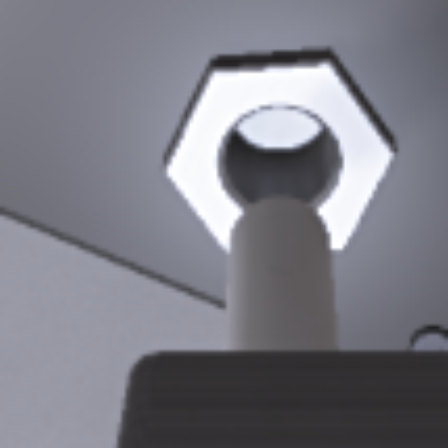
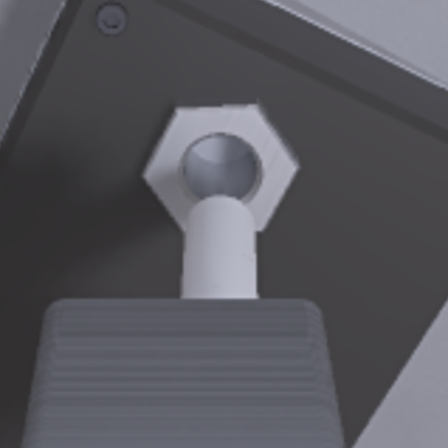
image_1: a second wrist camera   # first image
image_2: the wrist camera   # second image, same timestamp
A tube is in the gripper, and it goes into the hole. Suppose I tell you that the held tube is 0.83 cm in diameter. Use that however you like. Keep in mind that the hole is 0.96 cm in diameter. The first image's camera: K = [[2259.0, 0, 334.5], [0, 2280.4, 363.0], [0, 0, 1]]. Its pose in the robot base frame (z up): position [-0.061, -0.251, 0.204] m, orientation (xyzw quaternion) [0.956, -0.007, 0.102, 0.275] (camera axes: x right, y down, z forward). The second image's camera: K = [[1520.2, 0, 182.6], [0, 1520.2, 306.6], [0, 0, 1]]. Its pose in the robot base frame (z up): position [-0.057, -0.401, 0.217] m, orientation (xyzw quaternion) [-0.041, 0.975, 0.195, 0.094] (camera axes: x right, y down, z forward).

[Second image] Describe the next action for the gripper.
It's lined up and straight, so push it straight in.
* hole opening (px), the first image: (279, 163)
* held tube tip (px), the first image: (280, 244)
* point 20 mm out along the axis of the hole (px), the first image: (280, 260)
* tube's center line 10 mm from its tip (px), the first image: (280, 298)
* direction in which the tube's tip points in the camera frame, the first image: [-0.03, -0.46, 0.89]
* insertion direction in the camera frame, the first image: [-0.03, -0.46, 0.89]
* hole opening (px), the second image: (220, 173)
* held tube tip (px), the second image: (220, 227)
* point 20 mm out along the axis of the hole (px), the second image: (219, 237)
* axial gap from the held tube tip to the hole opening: 17 mm
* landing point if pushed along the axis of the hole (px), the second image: (220, 173)
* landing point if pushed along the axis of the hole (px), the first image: (279, 162)
